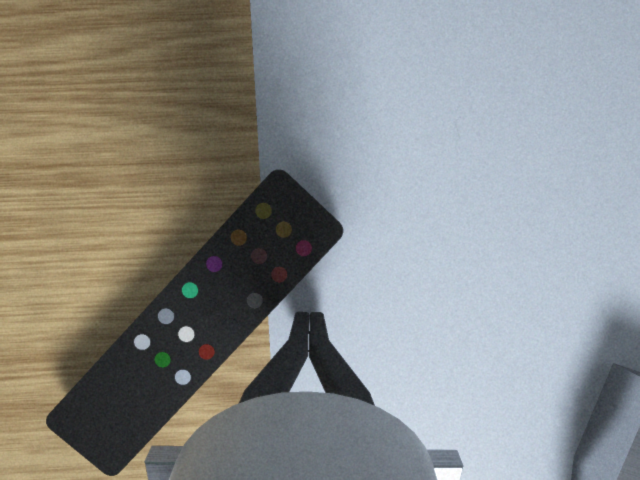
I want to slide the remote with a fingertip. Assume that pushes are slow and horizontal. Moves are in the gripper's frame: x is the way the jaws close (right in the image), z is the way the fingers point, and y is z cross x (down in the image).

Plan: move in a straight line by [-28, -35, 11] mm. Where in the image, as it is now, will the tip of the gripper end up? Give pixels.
[251, 245]

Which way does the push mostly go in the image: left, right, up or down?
up

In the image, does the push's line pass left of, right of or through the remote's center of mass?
Right of it

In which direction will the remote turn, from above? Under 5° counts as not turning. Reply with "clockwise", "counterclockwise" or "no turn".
counterclockwise

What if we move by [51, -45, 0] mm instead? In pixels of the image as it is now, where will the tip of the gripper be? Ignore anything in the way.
[427, 238]

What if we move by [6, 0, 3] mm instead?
[321, 319]

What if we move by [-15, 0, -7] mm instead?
[277, 330]

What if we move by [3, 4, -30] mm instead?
[314, 372]
